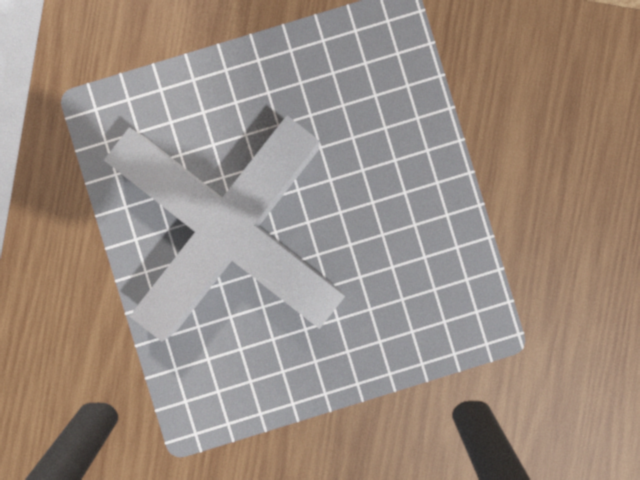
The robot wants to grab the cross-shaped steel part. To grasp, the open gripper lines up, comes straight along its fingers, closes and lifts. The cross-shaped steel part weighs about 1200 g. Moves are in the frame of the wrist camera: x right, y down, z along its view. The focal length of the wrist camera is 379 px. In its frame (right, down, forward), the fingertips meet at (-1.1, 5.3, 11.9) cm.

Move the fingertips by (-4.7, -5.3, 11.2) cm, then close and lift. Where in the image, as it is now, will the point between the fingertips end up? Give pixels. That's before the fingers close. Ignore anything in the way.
(225, 241)

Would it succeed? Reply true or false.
false

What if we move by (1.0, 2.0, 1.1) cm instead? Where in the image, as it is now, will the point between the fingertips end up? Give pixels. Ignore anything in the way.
(317, 454)

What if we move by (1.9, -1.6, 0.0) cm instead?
(346, 359)
